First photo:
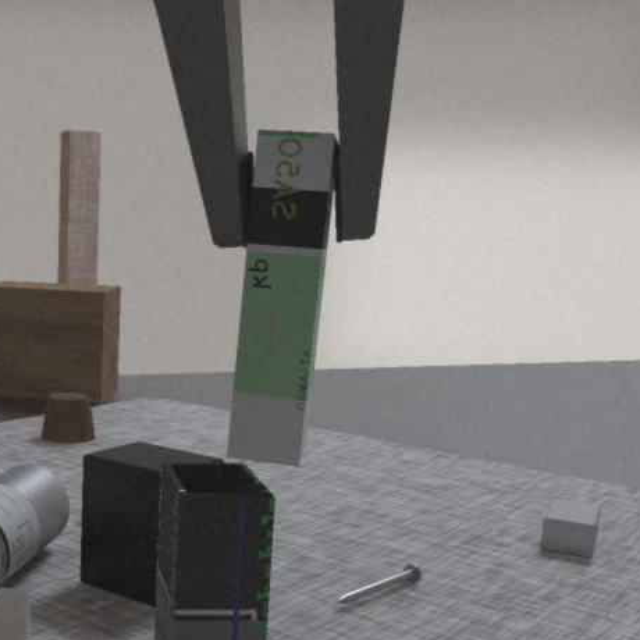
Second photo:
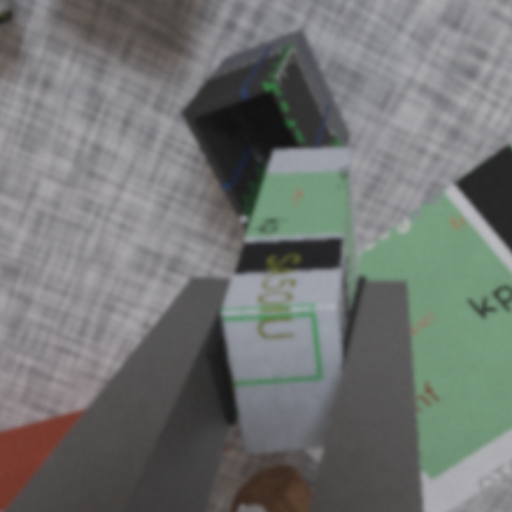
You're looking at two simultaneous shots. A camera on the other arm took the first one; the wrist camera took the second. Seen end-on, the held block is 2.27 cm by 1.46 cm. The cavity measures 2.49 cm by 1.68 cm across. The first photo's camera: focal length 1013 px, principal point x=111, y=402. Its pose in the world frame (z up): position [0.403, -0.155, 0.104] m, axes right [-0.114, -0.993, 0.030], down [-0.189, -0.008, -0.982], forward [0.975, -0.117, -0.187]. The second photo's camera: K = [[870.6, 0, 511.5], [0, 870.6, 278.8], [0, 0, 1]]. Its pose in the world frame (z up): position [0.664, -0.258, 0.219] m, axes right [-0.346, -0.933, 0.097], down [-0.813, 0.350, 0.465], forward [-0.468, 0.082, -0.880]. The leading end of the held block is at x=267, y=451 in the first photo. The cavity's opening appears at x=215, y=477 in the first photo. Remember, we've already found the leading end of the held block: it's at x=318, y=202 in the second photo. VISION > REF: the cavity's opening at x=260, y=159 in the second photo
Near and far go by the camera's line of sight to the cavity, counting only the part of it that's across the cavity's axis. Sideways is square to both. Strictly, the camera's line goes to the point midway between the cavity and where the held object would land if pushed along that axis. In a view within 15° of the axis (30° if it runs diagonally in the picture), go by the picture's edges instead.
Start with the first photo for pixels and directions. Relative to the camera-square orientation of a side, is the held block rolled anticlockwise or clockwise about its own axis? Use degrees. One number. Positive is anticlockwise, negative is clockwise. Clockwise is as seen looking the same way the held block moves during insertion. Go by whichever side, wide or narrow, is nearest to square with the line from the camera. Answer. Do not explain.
-4

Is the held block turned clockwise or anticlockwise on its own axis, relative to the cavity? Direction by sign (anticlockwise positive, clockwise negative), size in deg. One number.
-19

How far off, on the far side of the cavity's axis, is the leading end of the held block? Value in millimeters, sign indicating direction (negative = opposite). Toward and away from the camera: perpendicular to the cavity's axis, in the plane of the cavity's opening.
-7.5

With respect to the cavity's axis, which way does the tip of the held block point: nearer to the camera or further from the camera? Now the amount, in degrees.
nearer, 1°

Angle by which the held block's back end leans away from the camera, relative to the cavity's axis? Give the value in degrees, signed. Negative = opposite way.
1
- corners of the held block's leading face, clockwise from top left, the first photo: x=240, y=436, x=305, y=444, x=298, y=467, x=226, y=458
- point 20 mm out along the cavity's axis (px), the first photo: x=219, y=390
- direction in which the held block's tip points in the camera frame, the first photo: [-0.07, 0.98, 0.18]
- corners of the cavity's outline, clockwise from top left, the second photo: x=192, y=118, x=271, y=89, x=324, y=198, x=250, y=225
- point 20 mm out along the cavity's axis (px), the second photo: x=243, y=197
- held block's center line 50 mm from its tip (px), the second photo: x=298, y=326
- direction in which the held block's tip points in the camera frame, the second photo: [-0.14, -0.45, 0.88]
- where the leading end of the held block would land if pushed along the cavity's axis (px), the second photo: x=322, y=186
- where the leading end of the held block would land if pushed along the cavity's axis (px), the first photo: x=265, y=490

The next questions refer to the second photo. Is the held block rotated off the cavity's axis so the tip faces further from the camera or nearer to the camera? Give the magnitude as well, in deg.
further, 2°

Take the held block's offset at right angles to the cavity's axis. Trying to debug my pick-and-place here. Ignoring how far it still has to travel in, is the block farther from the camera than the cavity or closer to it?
Farther

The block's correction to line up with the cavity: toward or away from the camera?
Toward
